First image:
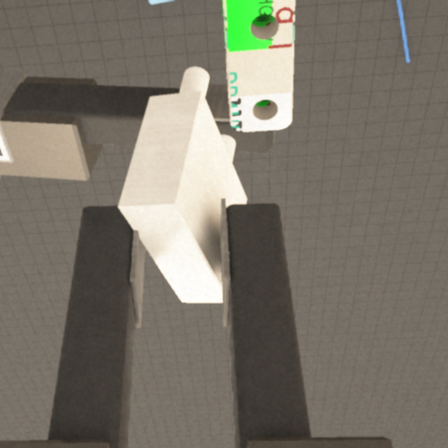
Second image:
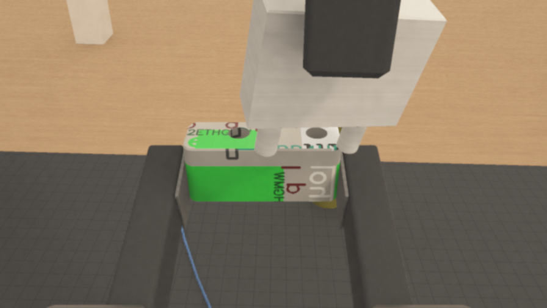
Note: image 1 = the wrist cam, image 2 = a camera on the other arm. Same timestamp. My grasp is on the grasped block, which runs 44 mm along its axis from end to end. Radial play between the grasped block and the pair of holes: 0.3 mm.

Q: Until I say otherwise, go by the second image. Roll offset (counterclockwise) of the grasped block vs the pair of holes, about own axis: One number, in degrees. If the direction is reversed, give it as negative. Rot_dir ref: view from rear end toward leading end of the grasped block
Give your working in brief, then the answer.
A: Across its leading end, its midline runs from (254, 150) to (355, 147)
Matched to the pair of holes, that would run from (253, 141) to (358, 155)
So it's rolled about 13° counterclockwise
=> 13
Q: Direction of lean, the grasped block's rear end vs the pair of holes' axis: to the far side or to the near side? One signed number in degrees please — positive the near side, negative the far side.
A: 11
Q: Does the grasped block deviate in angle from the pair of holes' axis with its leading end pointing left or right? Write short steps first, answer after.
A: Leading end at (306, 148)
20 mm back along its center line: (324, 91)
If it were straight, that would be at (310, 82)
The difference has a component of 14.0 px right
At about 4.07 px/mm, that's 14.0 / 4.07 = 3.4 mm
Its rear end leans asin(3.4 / 20) = 10° that way, so its leading end points left
=> Left
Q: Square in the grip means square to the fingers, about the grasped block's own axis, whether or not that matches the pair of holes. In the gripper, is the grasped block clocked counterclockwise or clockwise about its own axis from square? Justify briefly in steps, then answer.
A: Across its leading end, its midline runs from (254, 150) to (355, 147)
Square in the fingers, that would run from (254, 138) to (358, 158)
So it's rolled about 18° counterclockwise
=> Counterclockwise
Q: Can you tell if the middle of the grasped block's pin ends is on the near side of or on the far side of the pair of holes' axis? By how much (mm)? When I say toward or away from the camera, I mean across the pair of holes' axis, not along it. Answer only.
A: 13.2 mm to the near side
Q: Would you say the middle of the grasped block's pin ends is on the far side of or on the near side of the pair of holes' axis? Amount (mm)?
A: 13.2 mm to the near side
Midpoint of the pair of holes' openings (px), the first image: (264, 70)
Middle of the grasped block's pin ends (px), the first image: (211, 109)
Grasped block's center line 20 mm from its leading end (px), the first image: (197, 172)
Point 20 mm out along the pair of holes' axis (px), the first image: (272, 121)
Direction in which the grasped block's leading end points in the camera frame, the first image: [0.18, -0.82, 0.54]
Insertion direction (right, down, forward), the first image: [0.00, -0.72, 0.69]
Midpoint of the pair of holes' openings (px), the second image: (277, 132)
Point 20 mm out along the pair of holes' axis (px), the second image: (278, 71)
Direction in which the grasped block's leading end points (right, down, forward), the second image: [-0.16, 0.69, 0.71]
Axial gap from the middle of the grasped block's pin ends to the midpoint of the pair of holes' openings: 3.3 mm
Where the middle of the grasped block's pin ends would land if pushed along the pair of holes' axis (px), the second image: (306, 158)
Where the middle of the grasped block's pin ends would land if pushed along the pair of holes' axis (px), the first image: (211, 101)
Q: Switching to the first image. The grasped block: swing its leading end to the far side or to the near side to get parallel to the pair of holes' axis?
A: Far side
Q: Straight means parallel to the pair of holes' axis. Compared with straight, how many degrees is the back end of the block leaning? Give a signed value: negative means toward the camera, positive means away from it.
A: +9°
